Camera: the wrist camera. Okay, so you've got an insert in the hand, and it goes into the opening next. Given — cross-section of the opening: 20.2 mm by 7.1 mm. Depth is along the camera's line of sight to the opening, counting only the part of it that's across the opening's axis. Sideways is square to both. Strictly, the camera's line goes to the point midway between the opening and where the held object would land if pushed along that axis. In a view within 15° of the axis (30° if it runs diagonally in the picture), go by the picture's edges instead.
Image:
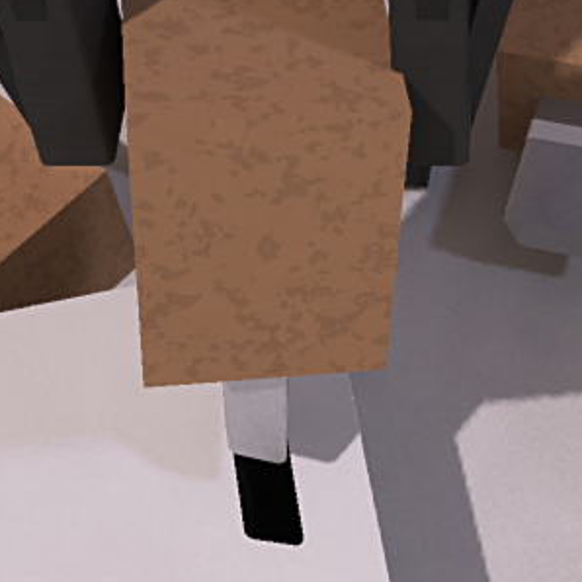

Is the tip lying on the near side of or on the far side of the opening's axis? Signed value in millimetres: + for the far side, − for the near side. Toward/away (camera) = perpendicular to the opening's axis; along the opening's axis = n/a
4.7
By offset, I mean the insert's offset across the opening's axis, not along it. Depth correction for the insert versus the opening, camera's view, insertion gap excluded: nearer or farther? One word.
nearer
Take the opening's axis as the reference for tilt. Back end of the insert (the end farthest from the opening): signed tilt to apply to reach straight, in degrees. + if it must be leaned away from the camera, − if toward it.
-7°
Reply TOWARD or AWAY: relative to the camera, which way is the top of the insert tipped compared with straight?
AWAY
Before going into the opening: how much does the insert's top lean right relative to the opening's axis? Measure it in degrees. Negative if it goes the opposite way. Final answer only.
11
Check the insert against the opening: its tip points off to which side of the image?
Left
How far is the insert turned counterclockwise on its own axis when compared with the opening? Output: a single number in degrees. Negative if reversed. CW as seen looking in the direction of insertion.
-2
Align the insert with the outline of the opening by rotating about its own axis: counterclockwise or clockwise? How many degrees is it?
2° counterclockwise
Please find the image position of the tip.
(251, 403)
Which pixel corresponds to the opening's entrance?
(265, 477)
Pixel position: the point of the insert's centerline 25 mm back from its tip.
(252, 262)
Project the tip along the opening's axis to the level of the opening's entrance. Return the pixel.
(264, 442)
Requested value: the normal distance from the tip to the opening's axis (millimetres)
4.9
